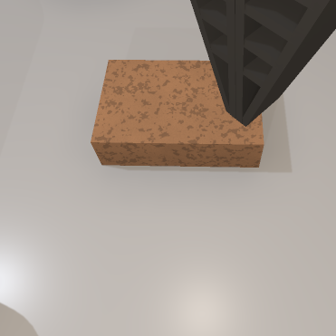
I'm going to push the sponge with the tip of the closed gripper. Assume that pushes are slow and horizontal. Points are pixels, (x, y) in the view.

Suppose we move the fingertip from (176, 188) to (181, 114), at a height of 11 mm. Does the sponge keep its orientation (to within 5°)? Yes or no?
Yes
